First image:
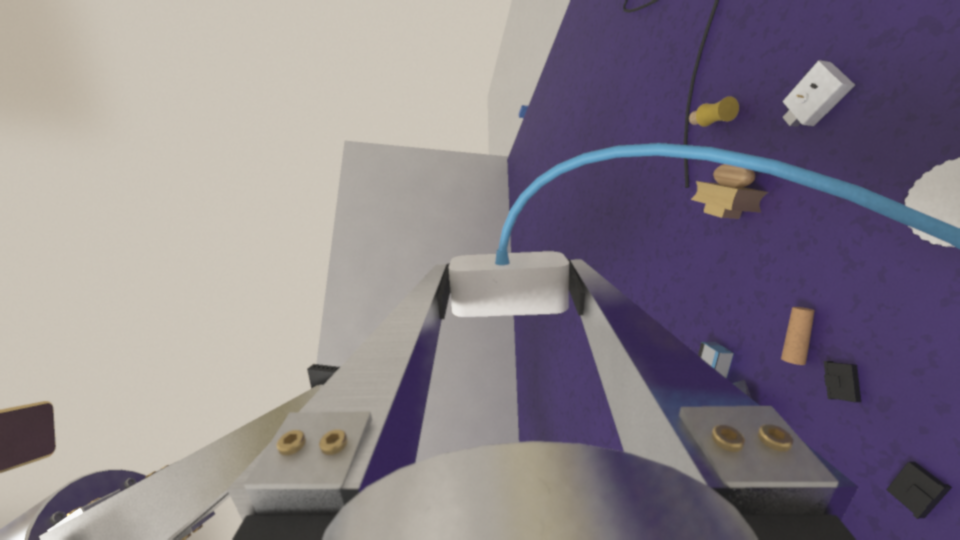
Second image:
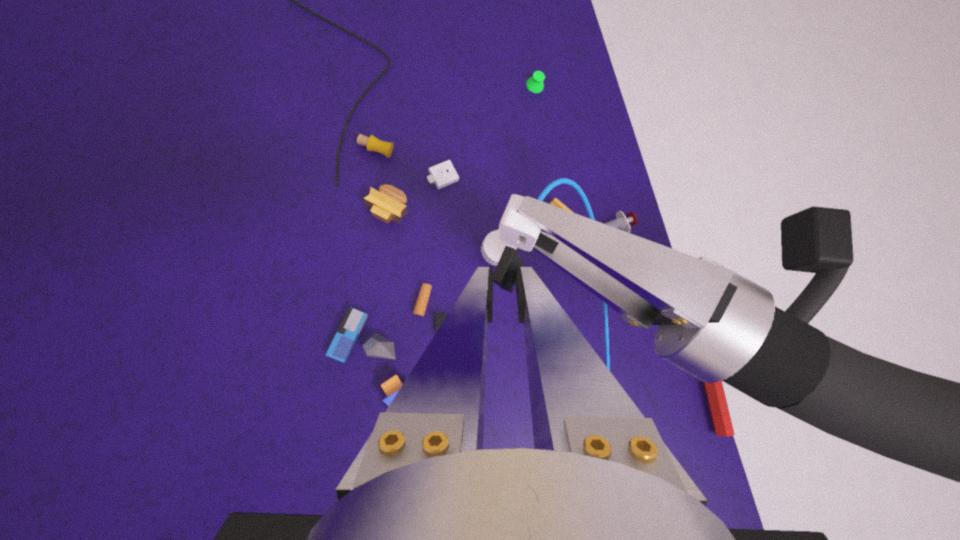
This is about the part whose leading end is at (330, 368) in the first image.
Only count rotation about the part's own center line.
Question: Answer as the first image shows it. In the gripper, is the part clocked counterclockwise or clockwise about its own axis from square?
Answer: Clockwise
